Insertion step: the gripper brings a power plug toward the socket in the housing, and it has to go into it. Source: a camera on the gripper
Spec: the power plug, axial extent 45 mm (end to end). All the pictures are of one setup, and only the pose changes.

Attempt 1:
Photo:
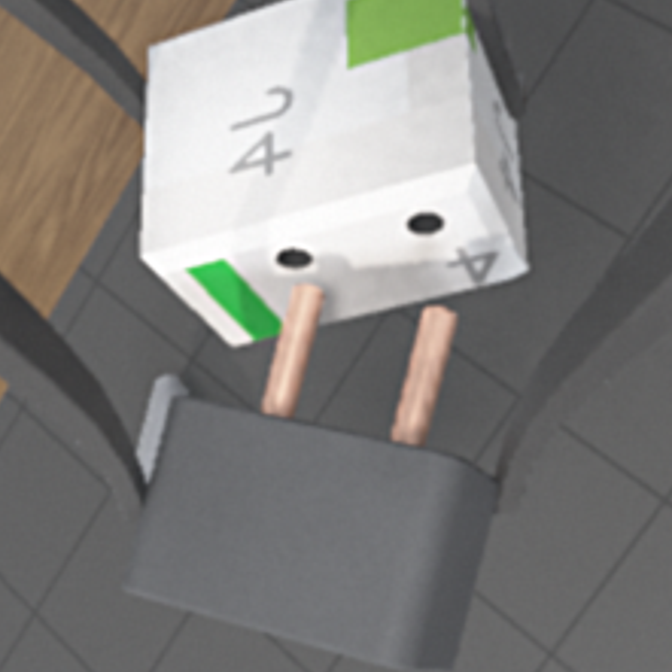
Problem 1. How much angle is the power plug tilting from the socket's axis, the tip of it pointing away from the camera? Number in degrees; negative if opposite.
-20
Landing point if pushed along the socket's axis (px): (372, 237)
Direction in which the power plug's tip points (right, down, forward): [0.25, -0.97, 0.01]

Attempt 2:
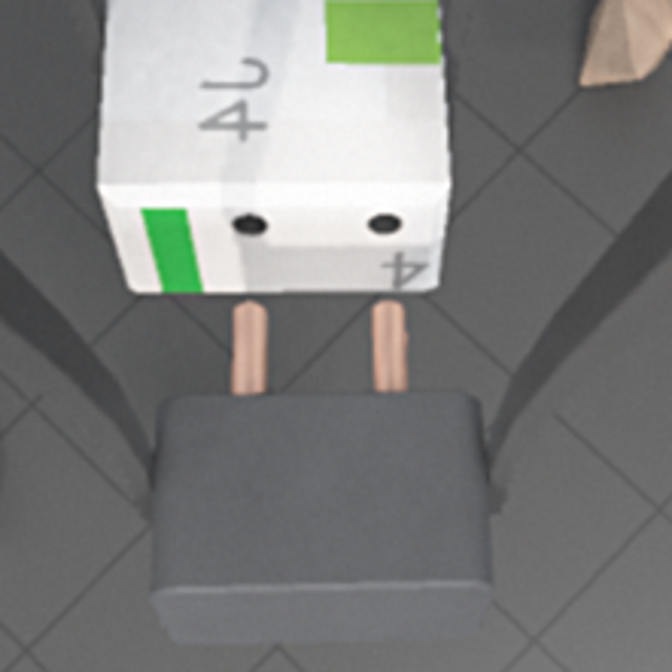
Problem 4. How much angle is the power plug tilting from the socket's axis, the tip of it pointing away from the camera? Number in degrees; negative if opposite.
0
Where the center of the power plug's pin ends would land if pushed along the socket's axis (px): (317, 224)
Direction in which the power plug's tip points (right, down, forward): [-0.04, -0.94, 0.33]

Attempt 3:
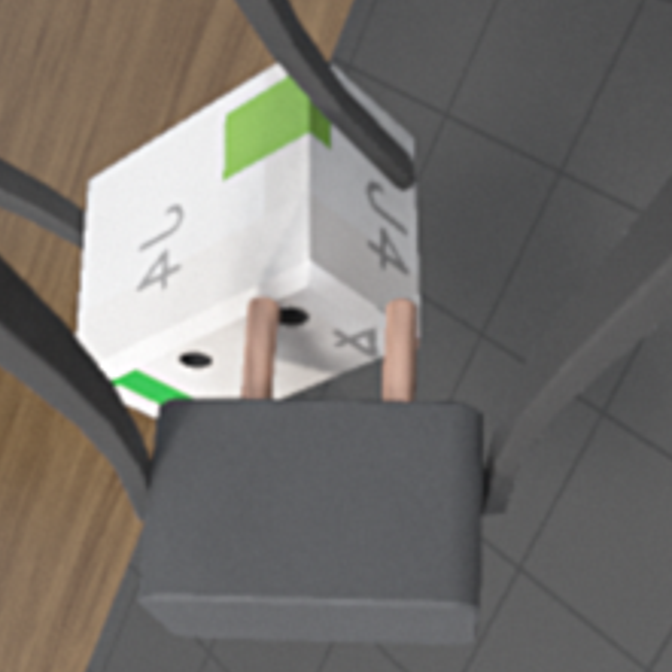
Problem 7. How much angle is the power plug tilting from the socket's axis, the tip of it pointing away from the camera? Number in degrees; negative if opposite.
-5
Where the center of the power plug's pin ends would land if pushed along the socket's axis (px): (332, 297)
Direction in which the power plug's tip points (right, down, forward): [0.03, -0.97, 0.26]

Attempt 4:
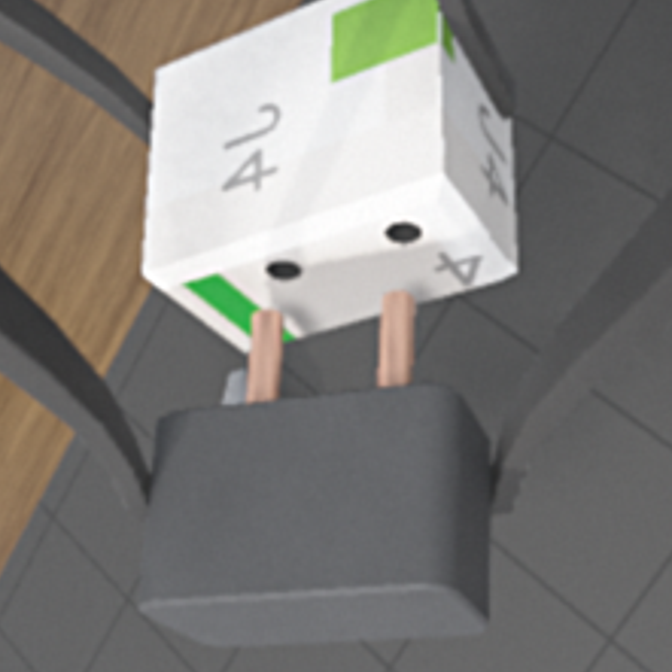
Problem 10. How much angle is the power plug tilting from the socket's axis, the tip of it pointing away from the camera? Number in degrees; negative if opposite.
-2
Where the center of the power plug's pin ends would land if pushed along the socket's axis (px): (333, 258)
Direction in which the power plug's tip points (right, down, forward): [0.03, -0.96, 0.29]

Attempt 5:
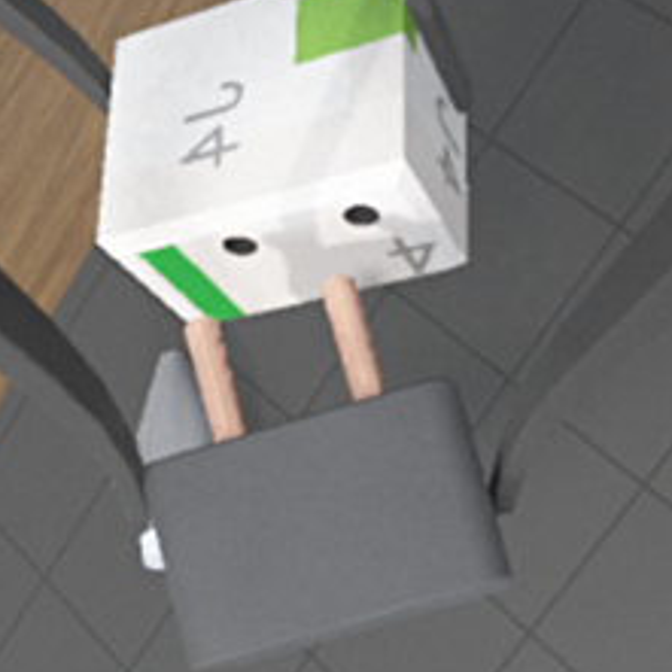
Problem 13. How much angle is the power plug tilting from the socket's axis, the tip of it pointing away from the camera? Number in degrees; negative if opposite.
-11
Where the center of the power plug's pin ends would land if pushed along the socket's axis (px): (272, 207)
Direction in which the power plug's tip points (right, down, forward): [-0.27, -0.96, 0.09]
